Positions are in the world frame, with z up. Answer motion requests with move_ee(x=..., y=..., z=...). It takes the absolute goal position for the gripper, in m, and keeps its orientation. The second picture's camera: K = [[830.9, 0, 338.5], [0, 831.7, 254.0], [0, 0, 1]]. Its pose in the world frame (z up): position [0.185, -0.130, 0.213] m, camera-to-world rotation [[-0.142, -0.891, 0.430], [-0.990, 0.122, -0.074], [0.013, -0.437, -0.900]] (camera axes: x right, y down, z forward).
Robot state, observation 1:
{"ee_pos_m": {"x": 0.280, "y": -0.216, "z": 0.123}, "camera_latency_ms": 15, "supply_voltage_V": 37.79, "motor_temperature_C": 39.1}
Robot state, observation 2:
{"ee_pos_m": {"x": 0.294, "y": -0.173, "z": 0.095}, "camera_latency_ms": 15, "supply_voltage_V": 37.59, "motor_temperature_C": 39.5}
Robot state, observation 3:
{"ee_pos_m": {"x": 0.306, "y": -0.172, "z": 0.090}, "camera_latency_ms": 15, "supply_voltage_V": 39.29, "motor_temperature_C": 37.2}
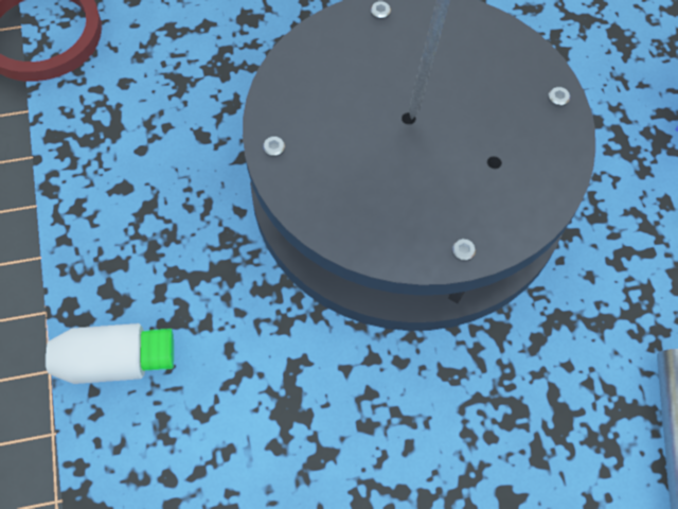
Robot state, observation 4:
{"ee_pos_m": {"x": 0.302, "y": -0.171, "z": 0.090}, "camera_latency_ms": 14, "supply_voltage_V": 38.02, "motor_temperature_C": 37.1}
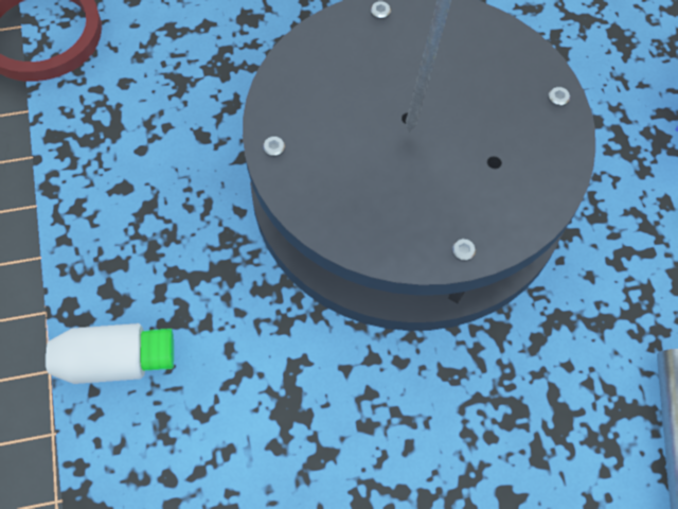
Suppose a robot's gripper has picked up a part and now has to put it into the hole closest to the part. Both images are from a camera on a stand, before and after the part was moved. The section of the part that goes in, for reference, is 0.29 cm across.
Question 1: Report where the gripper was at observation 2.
{"x": 0.294, "y": -0.173, "z": 0.095}
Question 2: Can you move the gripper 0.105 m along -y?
move_ee(x=0.302, y=-0.276, z=0.090)
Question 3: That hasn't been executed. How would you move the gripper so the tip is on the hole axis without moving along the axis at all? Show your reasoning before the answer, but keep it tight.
Now at {"x": 0.302, "y": -0.171, "z": 0.090}
Move by {"x": 0.005, "y": -0.001, "z": 0.000}
x: 0.302 + 0.005 = 0.307
y: -0.171 - 0.001 = -0.172
z: 0.090 + 0.000 = 0.090
Answer: move_ee(x=0.307, y=-0.172, z=0.090)
